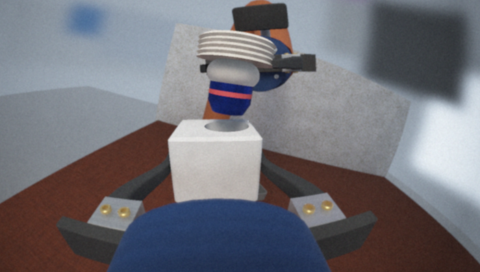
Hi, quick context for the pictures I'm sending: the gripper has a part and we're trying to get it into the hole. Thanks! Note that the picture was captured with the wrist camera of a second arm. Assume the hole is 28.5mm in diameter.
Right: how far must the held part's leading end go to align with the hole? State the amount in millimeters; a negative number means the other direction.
-0.6
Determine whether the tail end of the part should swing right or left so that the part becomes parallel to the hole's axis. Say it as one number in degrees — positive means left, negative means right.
8.3
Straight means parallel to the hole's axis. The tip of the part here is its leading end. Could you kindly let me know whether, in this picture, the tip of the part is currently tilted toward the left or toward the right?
The tip is tilted toward the left.
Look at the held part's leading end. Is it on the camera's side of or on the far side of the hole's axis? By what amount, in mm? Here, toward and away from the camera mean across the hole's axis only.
Can't tell exactly from this view: somewhere between 2.0 mm to the camera's side and 9.0 mm to the far side. A closer look or another angle would help.
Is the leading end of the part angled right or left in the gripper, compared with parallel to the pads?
left
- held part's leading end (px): (227, 112)
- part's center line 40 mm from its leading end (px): (236, 51)
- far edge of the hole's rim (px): (226, 120)
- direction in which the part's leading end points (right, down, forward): [-0.14, 0.97, 0.21]
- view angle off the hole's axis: 75.6°
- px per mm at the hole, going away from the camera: 0.4
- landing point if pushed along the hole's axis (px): (227, 123)
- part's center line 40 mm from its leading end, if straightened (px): (227, 50)
